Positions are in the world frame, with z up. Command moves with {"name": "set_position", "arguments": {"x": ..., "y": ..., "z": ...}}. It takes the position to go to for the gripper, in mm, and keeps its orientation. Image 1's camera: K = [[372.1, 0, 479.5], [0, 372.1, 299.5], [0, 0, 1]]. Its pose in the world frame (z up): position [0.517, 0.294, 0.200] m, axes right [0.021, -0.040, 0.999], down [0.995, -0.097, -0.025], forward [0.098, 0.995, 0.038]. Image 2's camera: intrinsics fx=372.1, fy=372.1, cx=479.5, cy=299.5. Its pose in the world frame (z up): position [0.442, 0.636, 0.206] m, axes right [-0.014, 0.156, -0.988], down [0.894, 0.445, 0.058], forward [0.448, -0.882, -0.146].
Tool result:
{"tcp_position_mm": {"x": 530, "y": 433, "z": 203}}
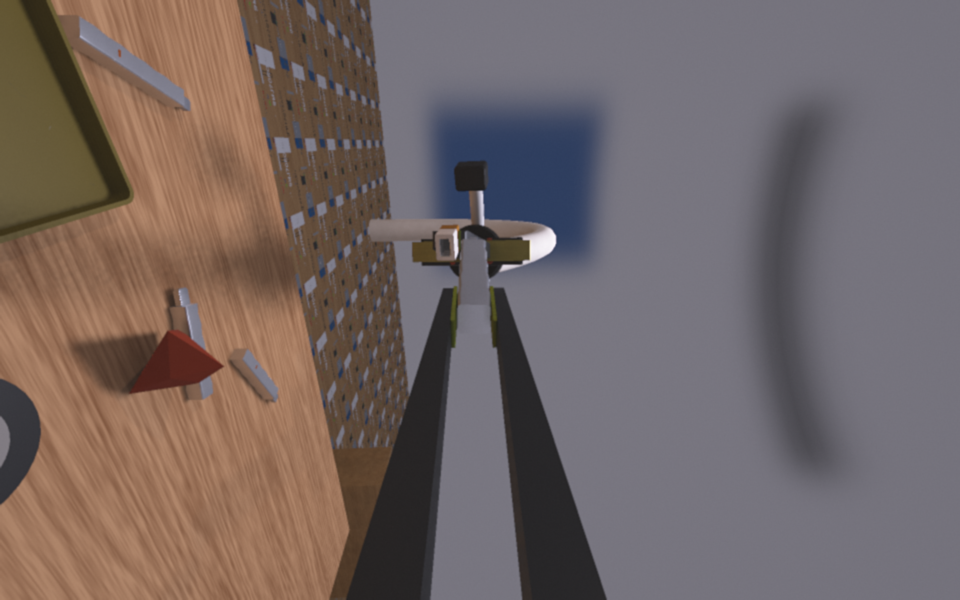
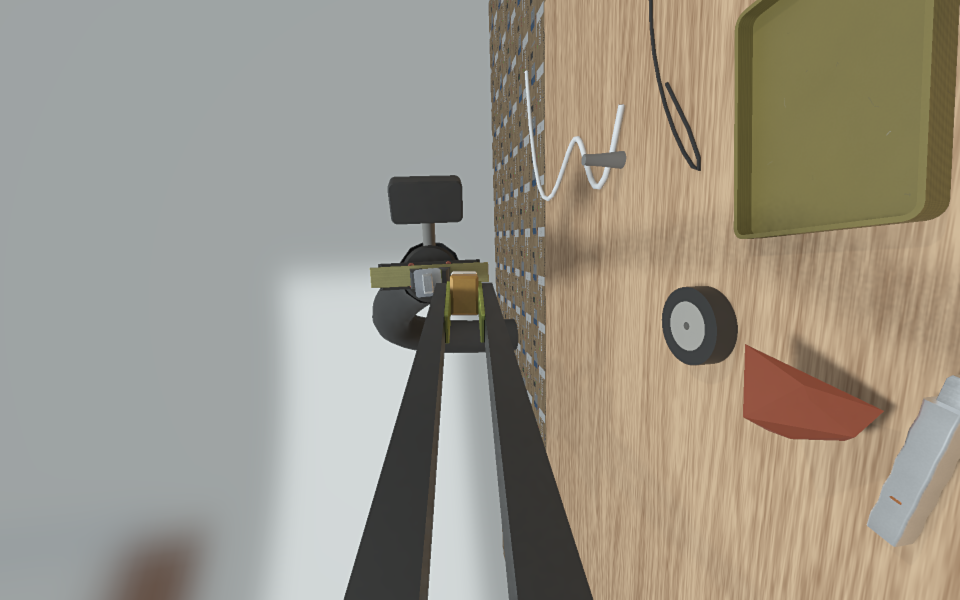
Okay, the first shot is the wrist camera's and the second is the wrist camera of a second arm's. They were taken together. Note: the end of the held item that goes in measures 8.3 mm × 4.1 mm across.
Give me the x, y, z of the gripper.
{"x": 530, "y": 433, "z": 203}
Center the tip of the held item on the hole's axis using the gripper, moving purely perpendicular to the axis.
{"name": "set_position", "arguments": {"x": 532, "y": 435, "z": 188}}
